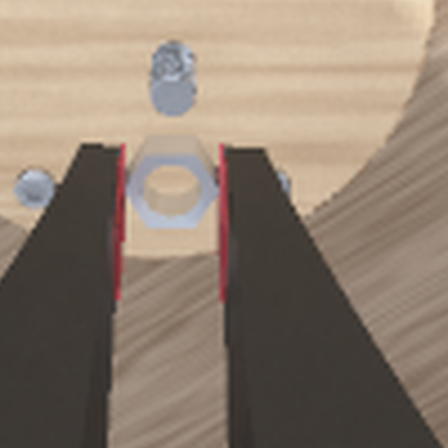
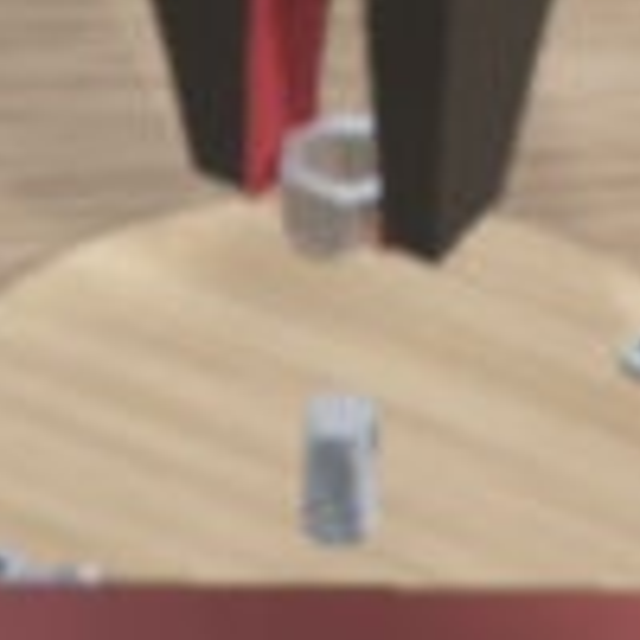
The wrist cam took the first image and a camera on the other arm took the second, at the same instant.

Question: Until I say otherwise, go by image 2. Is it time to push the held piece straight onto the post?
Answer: Yes. It's lined up and straight, so guide it straight on.
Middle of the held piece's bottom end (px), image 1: [171, 169]
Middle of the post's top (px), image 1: [173, 97]
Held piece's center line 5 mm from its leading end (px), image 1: [171, 190]
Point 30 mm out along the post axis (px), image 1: [171, 214]
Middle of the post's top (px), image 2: [340, 413]
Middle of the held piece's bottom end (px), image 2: [347, 212]
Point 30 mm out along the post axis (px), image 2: [351, 98]
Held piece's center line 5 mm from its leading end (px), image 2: [349, 157]
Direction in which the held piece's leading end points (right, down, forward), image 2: [-0.08, 0.85, 0.52]
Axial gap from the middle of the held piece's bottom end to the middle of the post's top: 19.7 mm
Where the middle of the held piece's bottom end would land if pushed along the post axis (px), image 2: [340, 413]
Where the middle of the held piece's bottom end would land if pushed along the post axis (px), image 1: [173, 97]
